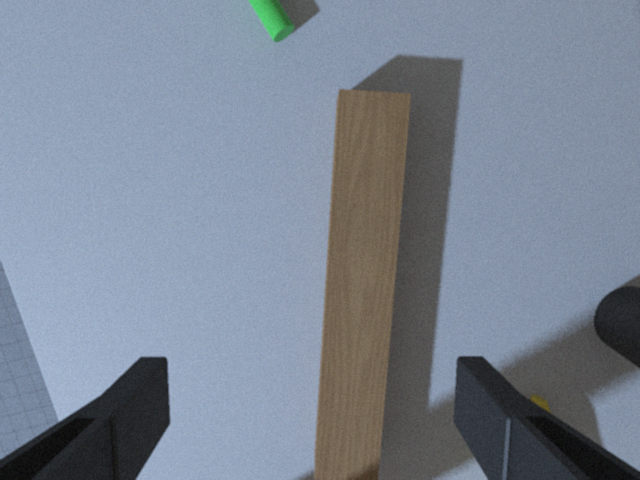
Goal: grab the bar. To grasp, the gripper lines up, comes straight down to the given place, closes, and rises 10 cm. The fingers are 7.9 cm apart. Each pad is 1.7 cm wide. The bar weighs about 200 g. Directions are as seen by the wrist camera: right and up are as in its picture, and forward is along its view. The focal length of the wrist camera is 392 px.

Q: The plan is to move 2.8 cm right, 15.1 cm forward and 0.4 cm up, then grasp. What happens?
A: It's held firmly, and lifts cleanly.
